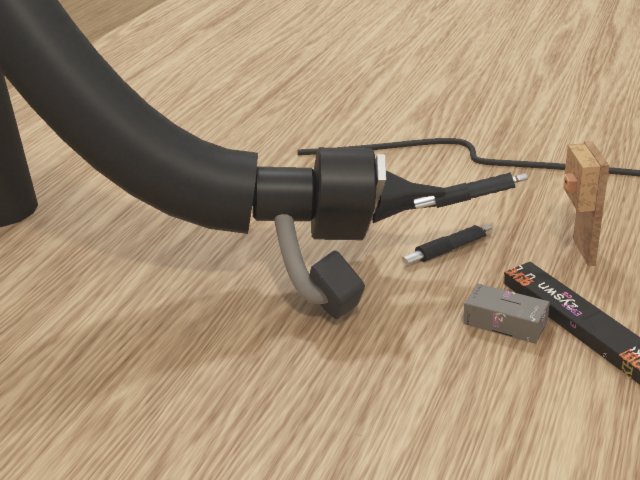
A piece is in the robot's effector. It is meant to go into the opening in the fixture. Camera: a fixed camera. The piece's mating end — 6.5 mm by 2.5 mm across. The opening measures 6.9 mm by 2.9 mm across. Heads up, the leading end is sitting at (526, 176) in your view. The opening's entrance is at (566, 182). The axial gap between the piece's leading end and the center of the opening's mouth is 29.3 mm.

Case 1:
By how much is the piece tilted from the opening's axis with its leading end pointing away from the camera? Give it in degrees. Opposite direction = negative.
-7
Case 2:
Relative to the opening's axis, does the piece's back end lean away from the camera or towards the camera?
Away
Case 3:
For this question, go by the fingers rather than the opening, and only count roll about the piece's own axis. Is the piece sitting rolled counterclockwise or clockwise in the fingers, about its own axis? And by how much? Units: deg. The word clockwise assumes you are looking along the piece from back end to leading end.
Hard to tell from this view: somewhere between 22° counterclockwise and 76° counterclockwise. I'd look again from closer, or from another side.
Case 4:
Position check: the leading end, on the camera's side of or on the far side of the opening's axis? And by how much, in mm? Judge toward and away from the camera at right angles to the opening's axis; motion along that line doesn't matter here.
Unclear from this view: somewhere between 9 mm to the camera's side and 3 mm to the far side. A closer look or another angle would help.
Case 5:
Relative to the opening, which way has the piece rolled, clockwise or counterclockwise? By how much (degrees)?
Can't tell exactly from this view: somewhere between 16° clockwise and 38° counterclockwise. I'd look again from closer, or from another side.
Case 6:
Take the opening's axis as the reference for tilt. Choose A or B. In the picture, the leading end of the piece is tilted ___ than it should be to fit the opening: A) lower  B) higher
B
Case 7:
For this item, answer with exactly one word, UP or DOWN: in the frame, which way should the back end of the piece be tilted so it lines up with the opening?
UP
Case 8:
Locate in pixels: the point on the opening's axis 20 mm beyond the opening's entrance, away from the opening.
(539, 184)
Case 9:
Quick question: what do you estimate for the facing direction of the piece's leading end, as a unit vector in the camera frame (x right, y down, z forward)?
[0.97, -0.24, -0.10]
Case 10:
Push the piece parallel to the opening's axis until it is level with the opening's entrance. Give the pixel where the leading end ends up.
(565, 173)
